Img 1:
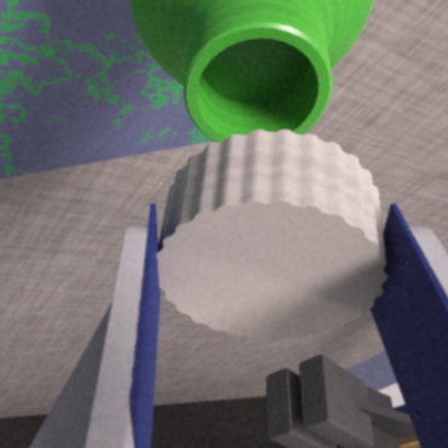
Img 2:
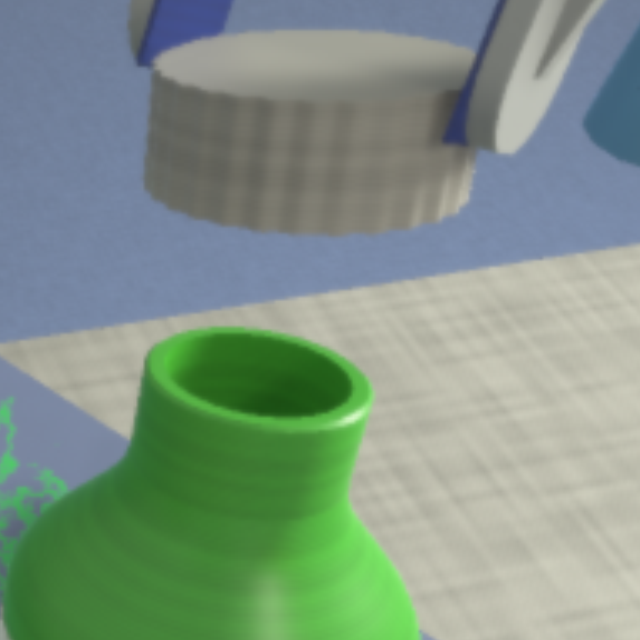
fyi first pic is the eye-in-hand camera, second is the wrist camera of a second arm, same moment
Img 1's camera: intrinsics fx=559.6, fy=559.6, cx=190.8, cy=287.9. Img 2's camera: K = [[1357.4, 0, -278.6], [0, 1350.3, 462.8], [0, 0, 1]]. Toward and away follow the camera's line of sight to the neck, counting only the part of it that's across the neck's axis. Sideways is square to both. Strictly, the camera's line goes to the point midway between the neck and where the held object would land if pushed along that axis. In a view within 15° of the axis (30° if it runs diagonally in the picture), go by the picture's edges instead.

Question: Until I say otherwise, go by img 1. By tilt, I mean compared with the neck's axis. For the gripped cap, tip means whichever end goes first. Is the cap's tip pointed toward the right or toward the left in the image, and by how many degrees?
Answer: Toward the right, 5°
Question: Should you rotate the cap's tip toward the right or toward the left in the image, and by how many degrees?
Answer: Toward the left, 5°
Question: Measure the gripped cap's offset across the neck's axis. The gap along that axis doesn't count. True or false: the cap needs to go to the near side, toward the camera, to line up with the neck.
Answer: True
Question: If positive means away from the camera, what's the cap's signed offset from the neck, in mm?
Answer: +4.2 mm
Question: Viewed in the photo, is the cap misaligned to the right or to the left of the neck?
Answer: Right
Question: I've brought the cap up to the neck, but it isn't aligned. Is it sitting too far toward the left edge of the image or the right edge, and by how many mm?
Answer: The right edge, 1.0 mm
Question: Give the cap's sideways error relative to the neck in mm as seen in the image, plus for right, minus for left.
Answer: +1.0 mm
